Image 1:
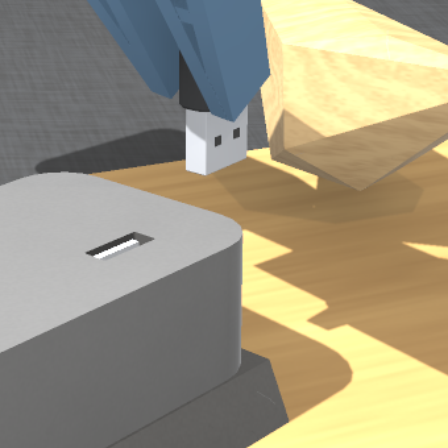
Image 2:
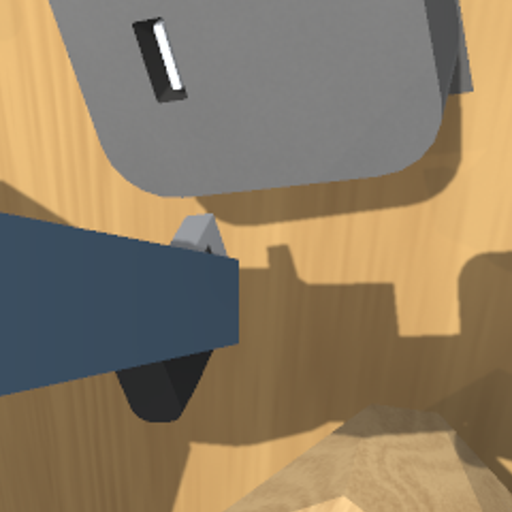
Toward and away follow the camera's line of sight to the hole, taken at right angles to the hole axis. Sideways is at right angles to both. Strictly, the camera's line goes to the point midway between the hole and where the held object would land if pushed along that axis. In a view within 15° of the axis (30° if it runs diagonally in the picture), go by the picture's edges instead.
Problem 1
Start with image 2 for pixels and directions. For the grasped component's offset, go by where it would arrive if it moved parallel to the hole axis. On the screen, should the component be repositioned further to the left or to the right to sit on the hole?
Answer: It should be repositioned further to the left.
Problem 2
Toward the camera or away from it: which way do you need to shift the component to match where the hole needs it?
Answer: Toward
